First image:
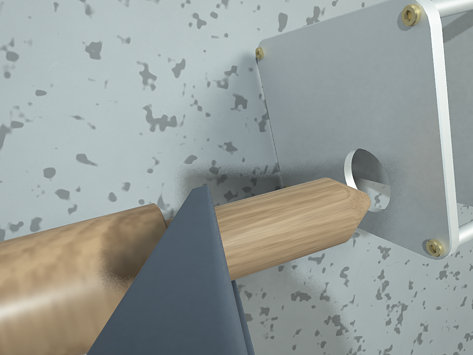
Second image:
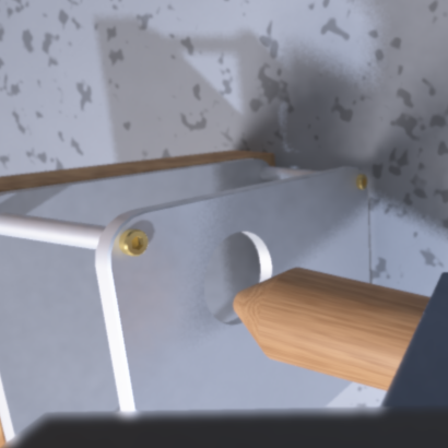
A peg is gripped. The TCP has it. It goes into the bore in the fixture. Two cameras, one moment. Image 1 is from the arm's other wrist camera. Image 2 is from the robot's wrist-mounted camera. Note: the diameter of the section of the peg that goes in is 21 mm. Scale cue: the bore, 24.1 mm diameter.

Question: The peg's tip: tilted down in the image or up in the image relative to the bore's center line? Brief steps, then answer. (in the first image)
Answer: Tip at (365, 200)
50 mm back along its center line: (220, 244)
If it were straight, that would be at (224, 258)
The difference has a component of 14.9 px up in the image
At about 3.61 px/mm, that's 14.9 / 3.61 = 4.1 mm
Its back end leans asin(4.1 / 50) = 5° that way, so its tip points down in the image
So: down
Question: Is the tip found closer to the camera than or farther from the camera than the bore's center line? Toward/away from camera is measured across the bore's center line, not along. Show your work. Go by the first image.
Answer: The first image: tip at (365, 200), bore at (365, 180)
The second image: tip at (241, 301), bore at (240, 278)
Let g be the gap along the axis, d the offset away from the first image's camera, and s the offset downward in the first image
s ≈ 6.1 mm
In the first image it looks 2.6 mm out along the axis: 0.81 g + 0.58 d - 0.01 s = 2.6
In the second image it looks 5.1 mm across the axis (down is positive): -0.76 d - 0.66 s = 5.1
Solving: g = 11.9 mm, d = -12.0 mm
So: closer
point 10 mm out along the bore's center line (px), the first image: (343, 189)
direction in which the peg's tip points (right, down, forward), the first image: [0.92, -0.23, 0.33]
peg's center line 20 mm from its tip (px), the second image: (319, 320)
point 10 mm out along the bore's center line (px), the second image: (273, 283)
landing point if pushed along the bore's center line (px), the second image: (199, 294)
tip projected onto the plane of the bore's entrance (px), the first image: (393, 188)
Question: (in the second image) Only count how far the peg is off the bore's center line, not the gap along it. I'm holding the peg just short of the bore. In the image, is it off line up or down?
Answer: down
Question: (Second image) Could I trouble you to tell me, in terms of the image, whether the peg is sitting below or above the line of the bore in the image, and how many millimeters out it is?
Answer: Below, 5.4 mm
